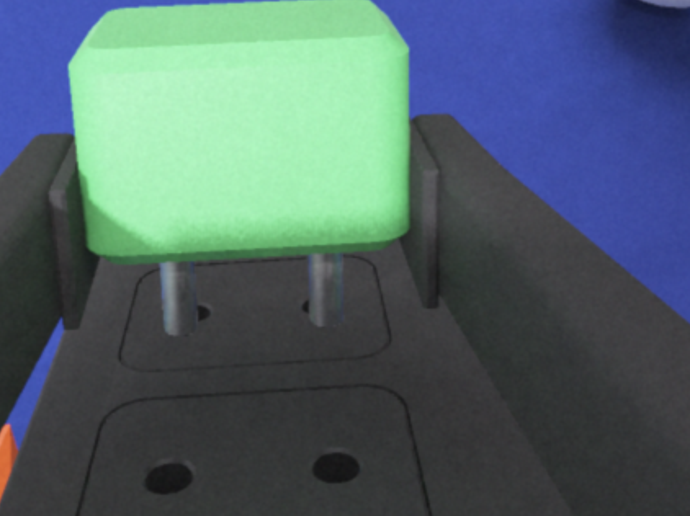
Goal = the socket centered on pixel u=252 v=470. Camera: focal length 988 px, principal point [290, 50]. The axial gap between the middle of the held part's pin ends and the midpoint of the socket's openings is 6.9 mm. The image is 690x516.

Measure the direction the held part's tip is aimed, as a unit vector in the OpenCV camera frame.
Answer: [0.04, 0.97, 0.25]
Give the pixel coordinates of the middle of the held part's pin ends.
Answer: [254, 325]
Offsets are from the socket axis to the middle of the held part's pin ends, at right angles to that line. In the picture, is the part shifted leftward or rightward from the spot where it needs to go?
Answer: It's shifted rightward.
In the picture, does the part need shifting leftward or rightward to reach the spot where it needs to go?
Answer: It needs shifting leftward.
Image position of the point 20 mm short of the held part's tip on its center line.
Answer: [247, 183]
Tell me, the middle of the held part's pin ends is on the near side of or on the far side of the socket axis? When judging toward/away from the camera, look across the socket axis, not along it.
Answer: Far side
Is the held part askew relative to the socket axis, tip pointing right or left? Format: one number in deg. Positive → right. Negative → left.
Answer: -1
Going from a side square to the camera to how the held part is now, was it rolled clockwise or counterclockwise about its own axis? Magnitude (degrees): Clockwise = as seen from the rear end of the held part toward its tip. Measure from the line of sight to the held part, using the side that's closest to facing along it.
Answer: 1° clockwise
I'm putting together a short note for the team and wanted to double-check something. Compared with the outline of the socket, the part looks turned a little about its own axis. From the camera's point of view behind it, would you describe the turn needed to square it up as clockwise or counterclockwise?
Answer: Clockwise
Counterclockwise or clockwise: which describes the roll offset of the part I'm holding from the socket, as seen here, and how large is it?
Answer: Counterclockwise, 2°.
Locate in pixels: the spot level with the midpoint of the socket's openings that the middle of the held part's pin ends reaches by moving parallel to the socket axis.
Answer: [258, 372]
